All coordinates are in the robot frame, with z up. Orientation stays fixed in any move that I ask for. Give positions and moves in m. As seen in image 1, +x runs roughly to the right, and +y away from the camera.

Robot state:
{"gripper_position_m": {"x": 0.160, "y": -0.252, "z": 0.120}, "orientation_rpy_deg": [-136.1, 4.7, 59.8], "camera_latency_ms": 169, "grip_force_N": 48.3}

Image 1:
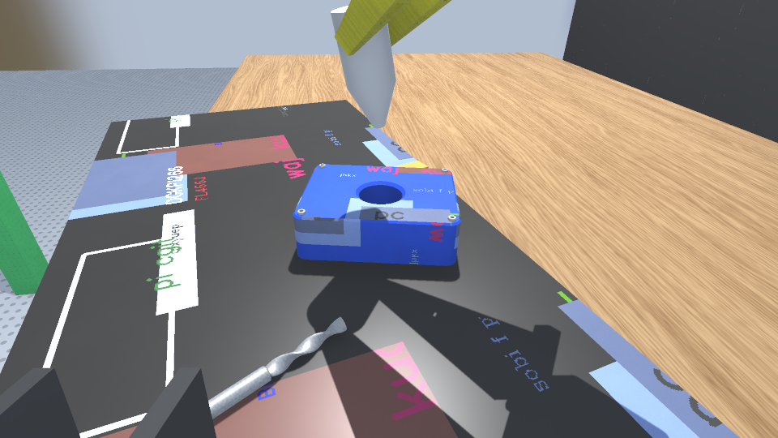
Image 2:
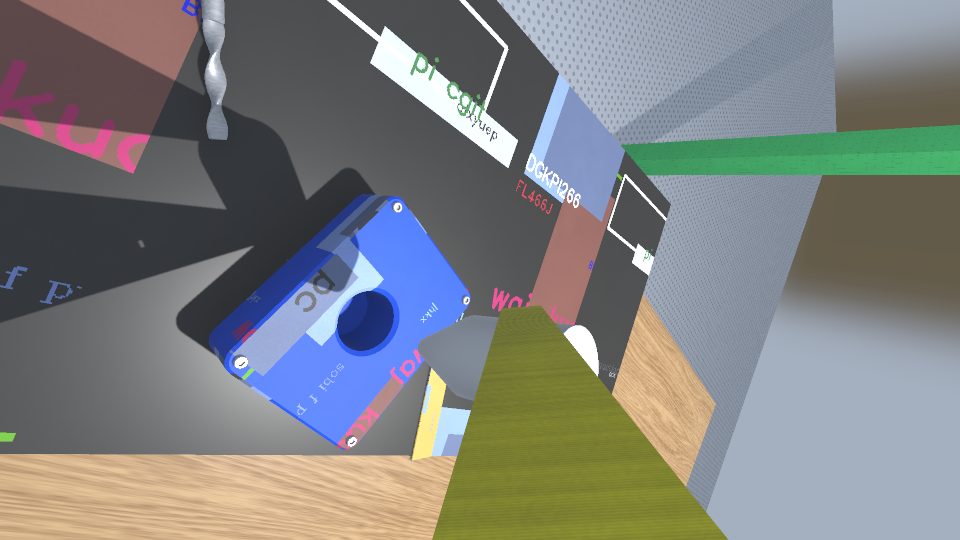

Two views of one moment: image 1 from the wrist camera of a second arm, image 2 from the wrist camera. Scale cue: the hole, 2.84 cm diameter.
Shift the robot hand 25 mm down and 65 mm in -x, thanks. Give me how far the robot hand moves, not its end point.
{"x": -0.065, "y": 0.000, "z": -0.025}

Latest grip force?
48.3 N
